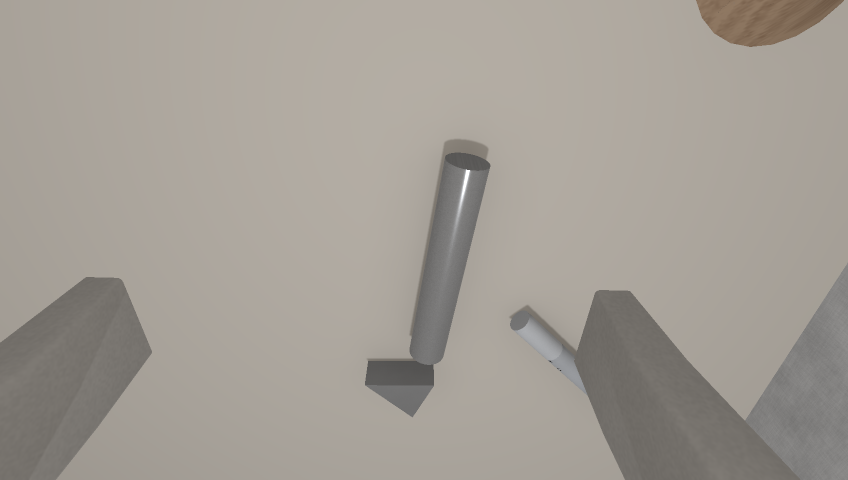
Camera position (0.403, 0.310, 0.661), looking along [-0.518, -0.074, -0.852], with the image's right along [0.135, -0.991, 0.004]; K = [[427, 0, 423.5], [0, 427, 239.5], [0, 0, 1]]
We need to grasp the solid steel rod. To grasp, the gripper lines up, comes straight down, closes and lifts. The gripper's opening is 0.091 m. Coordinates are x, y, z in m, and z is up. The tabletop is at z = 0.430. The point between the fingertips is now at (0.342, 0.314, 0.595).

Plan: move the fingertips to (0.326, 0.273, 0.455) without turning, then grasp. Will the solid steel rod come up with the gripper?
No

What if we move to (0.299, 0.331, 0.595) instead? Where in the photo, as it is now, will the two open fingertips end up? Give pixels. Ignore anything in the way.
(102, 439) and (463, 445)

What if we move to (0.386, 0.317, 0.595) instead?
(53, 92) and (659, 113)

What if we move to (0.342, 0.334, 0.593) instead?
(40, 301) and (486, 312)

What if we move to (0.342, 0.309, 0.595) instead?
(163, 320) and (606, 331)

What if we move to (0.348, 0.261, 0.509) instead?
(412, 162) and (651, 170)
